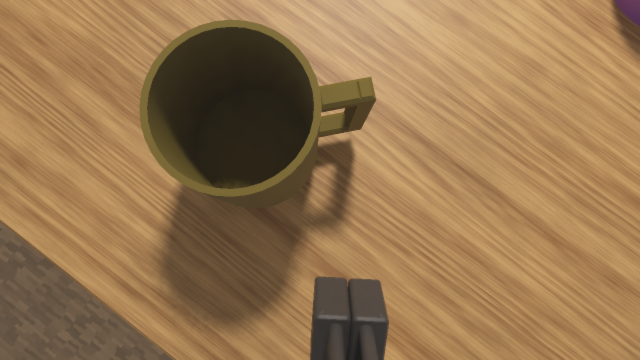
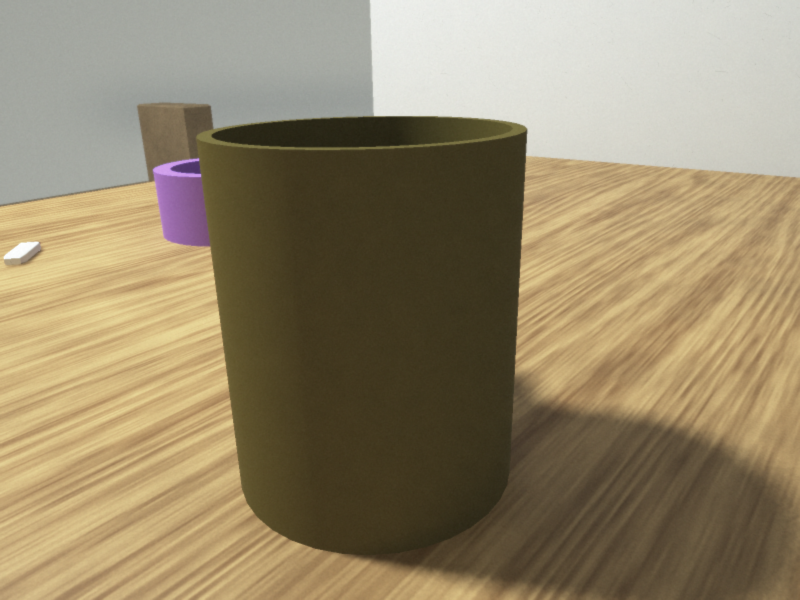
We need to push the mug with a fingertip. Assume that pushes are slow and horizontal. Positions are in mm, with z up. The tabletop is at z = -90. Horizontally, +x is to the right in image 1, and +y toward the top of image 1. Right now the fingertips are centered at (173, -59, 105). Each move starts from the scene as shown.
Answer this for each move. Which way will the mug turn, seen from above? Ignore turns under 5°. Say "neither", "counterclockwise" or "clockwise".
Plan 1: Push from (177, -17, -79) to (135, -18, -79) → clockwise
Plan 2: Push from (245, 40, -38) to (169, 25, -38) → neither
